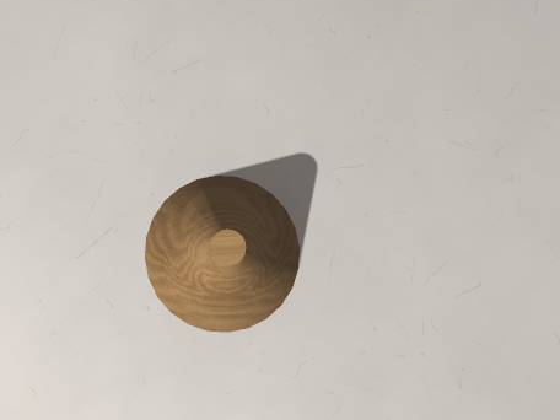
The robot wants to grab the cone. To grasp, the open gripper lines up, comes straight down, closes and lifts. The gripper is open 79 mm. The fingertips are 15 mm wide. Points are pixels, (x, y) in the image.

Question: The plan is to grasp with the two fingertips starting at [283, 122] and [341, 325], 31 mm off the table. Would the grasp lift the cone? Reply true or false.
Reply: false
